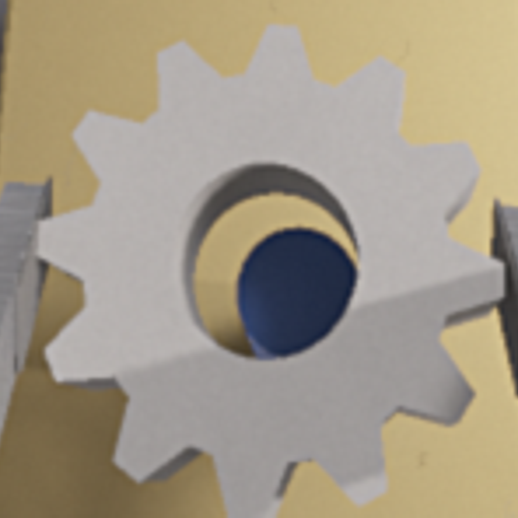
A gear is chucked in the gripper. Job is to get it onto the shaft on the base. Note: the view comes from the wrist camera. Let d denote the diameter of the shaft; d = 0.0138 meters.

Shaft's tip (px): (299, 292)
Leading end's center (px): (277, 281)
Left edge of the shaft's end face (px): (235, 293)
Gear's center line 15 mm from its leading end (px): (269, 266)
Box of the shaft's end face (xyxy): [236, 226, 362, 361]
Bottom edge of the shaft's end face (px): (301, 361)

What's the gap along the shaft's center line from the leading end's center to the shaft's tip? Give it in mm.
Unclear from nearly end-on: roughly 0 to 11 mm. A side view would help.
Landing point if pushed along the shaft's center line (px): (277, 284)
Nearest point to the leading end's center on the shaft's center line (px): (299, 290)
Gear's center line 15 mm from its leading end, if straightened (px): (274, 263)

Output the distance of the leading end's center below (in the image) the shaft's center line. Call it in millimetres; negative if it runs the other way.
-1

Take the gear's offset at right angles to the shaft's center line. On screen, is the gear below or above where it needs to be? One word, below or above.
above

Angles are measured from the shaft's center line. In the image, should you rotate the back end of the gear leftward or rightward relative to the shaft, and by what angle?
Rightward, 2°

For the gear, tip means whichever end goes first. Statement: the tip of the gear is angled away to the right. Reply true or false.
true

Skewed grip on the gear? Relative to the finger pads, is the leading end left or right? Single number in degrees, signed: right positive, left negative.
4
